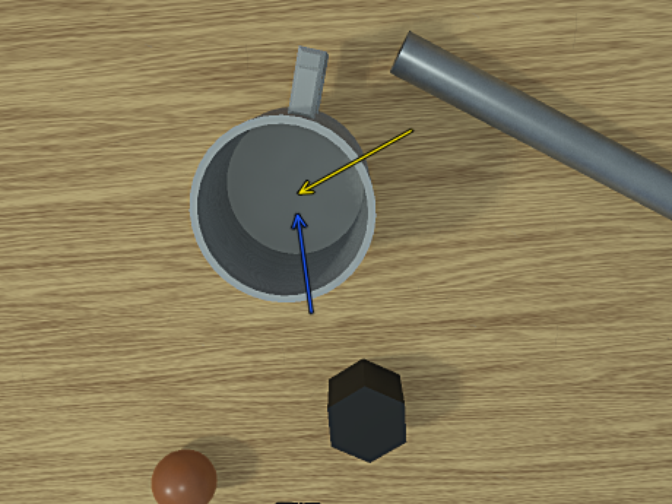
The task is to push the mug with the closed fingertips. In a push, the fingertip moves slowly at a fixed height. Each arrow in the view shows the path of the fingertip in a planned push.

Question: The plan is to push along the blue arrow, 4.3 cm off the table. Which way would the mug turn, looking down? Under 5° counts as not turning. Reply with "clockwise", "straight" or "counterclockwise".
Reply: straight

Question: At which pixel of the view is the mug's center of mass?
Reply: (293, 184)

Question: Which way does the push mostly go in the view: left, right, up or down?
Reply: up

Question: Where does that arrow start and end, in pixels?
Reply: From (311, 312) to (297, 215)
